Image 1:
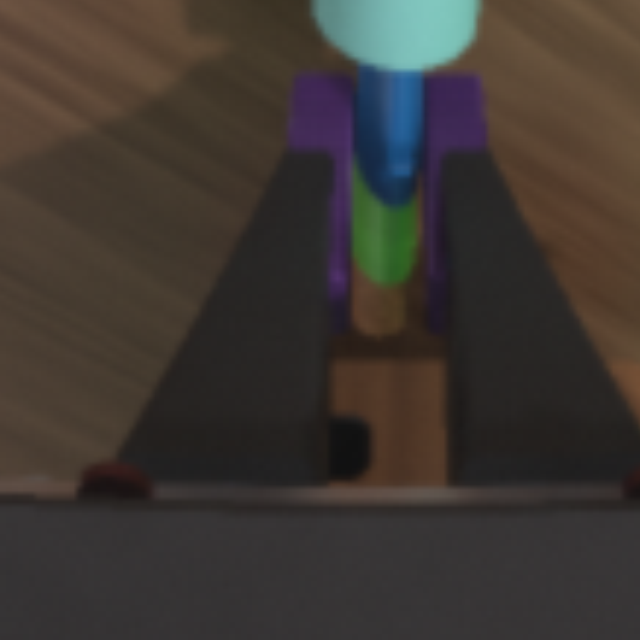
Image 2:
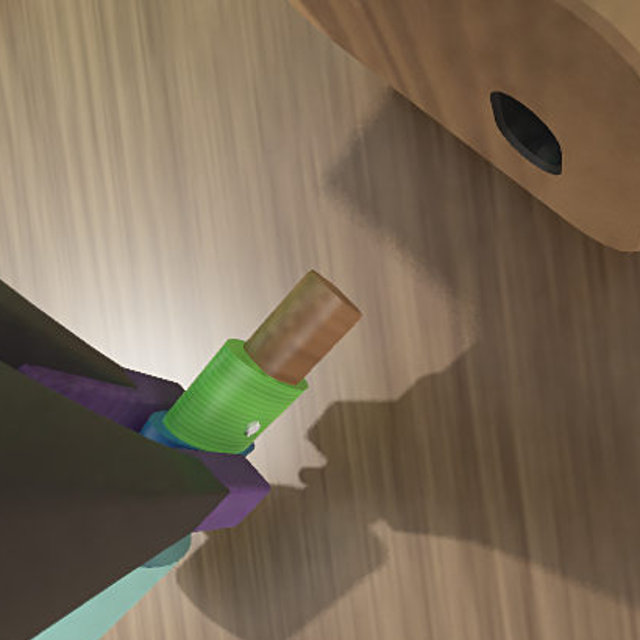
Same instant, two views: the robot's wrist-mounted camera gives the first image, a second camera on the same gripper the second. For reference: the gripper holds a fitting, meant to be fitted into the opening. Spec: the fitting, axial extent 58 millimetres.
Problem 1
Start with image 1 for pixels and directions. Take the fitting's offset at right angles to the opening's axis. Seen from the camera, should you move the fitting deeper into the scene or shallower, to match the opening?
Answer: Shallower
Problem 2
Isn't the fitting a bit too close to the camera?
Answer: No
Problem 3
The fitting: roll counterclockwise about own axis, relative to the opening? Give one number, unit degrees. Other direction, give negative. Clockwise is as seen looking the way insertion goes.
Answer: 5
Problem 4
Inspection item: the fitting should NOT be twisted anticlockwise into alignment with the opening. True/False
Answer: True
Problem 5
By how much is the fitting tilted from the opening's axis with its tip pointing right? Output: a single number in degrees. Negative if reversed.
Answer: -3
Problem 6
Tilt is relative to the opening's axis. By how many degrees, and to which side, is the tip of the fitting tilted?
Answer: 3° to the left
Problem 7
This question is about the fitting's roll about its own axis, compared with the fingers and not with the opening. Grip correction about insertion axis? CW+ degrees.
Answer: +5°
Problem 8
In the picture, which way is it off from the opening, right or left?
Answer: right
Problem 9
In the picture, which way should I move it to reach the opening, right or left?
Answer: left
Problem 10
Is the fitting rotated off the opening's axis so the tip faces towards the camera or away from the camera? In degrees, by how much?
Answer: 0 degrees
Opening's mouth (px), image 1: (340, 446)
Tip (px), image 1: (377, 310)
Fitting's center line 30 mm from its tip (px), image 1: (390, 75)
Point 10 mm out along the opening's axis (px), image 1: (338, 384)
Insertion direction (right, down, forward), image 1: [0.00, 0.85, 0.53]
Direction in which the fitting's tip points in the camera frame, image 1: [-0.05, 0.85, 0.53]
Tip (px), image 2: (338, 292)
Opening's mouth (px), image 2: (526, 135)
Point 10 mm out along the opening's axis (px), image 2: (440, 232)
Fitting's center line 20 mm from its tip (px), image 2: (215, 425)
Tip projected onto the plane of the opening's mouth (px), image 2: (490, 113)
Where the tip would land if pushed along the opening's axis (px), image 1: (377, 440)
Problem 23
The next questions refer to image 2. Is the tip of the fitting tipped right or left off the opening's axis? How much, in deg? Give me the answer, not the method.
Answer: Right, 3 degrees
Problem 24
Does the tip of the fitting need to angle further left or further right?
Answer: Further left
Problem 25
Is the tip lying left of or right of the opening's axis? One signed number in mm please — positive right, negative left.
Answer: -3.8
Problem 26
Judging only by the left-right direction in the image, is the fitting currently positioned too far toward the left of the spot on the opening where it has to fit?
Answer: Yes
